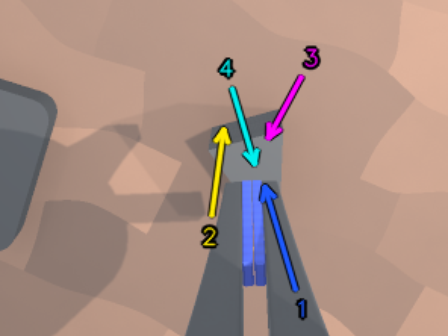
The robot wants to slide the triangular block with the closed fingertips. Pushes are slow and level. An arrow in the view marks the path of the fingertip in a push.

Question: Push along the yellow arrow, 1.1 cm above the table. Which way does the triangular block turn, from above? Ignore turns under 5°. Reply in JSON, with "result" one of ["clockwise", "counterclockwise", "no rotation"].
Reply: {"result": "clockwise"}
